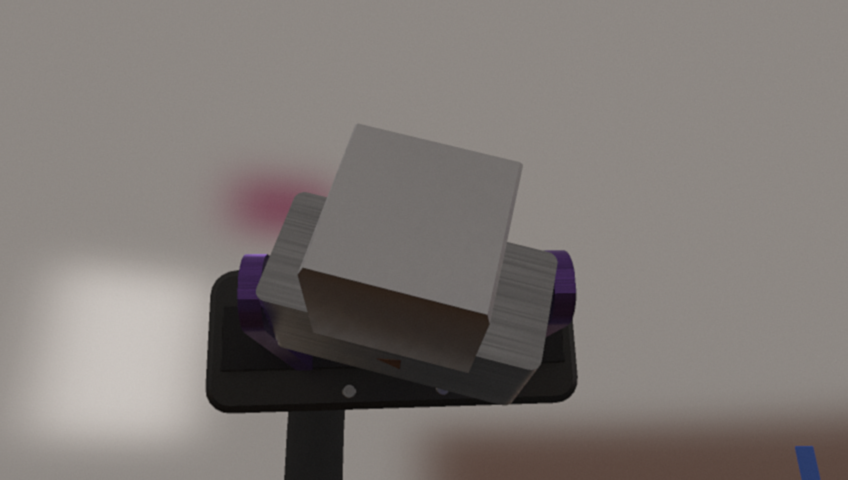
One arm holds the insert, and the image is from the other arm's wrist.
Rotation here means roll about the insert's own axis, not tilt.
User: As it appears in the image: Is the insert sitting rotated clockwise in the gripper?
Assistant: Yes

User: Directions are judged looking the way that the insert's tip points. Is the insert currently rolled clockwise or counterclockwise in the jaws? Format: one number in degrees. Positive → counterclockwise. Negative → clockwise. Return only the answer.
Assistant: 17

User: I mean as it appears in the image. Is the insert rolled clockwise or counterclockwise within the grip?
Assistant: Clockwise
